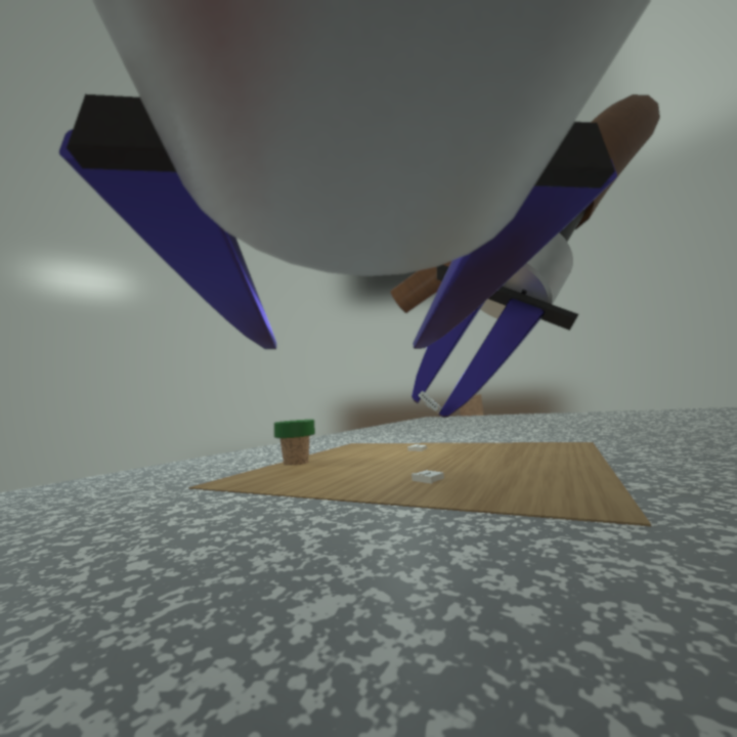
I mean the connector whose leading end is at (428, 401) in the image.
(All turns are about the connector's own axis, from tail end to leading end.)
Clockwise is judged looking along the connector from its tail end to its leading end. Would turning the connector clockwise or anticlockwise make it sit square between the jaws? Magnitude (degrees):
clockwise, 14 degrees

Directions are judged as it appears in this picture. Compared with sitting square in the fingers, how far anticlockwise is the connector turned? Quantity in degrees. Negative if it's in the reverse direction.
-14

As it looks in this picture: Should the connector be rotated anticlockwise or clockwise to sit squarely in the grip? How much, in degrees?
anticlockwise, 14 degrees

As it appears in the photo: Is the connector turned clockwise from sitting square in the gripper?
yes
